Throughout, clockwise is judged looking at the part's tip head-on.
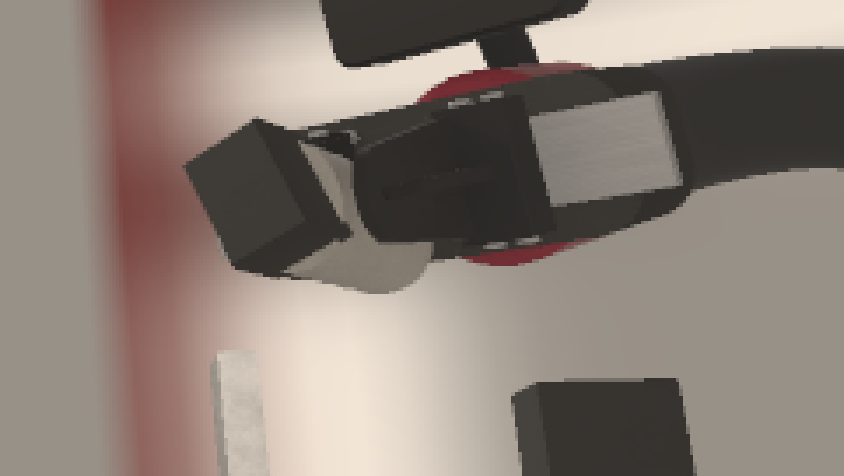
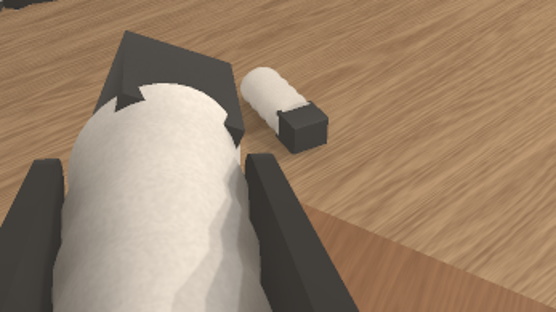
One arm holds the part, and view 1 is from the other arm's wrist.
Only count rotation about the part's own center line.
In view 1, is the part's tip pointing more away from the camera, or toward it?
Toward
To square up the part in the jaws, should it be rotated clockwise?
Yes
